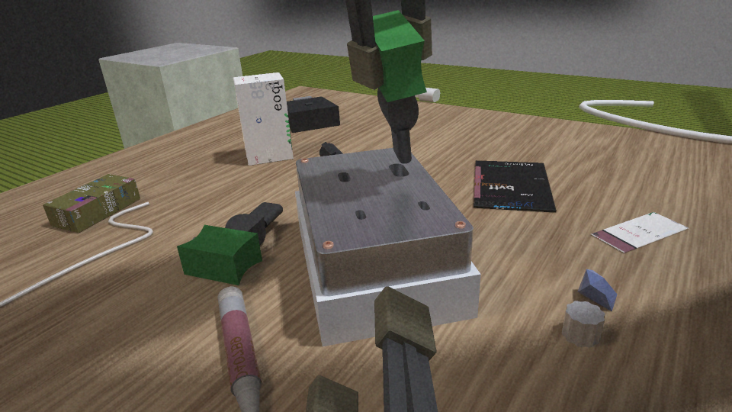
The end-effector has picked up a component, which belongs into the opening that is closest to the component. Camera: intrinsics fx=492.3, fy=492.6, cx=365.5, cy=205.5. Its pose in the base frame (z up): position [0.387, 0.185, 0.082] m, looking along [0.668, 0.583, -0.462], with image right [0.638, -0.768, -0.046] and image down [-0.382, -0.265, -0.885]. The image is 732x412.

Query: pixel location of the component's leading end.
(402, 154)
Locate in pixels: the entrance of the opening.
(398, 170)
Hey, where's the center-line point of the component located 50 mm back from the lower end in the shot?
(394, 73)
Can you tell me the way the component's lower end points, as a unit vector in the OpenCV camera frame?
[0.12, 0.72, 0.68]
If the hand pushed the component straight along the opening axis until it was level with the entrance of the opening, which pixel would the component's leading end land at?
(402, 174)
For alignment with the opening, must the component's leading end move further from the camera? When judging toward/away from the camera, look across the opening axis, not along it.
yes
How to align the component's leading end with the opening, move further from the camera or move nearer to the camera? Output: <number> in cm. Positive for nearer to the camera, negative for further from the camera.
-0.64
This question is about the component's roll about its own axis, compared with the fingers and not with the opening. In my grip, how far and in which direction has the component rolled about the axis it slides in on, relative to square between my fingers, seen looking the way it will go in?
28° clockwise
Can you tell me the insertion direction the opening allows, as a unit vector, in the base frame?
[0.00, 0.00, -1.00]
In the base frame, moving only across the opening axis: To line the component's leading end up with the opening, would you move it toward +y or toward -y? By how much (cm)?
+y, 0.56 cm
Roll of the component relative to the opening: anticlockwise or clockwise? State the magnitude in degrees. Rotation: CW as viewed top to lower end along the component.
anticlockwise, 1°
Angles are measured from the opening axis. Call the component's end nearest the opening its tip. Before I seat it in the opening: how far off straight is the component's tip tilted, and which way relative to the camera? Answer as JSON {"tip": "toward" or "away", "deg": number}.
{"tip": "away", "deg": 16}
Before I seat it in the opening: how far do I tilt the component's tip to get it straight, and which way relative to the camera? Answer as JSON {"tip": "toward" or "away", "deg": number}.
{"tip": "toward", "deg": 16}
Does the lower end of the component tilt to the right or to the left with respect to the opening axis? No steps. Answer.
right
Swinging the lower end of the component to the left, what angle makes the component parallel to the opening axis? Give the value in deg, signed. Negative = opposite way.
4
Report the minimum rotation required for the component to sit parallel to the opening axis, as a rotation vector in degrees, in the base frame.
[-7, 15, 0]
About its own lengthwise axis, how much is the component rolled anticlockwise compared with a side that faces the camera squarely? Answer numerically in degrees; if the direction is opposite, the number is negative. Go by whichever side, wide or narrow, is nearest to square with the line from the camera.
15
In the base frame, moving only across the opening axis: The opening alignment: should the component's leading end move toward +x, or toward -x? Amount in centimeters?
+x, 0.38 cm
